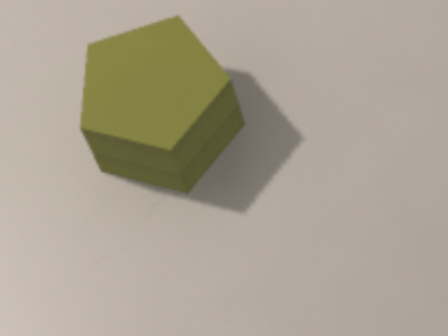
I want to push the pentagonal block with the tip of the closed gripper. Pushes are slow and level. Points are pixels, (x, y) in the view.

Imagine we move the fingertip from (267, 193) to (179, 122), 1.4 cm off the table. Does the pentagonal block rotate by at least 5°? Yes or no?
No

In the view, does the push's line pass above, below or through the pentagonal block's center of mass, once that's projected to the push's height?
Through it

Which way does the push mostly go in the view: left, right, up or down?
left
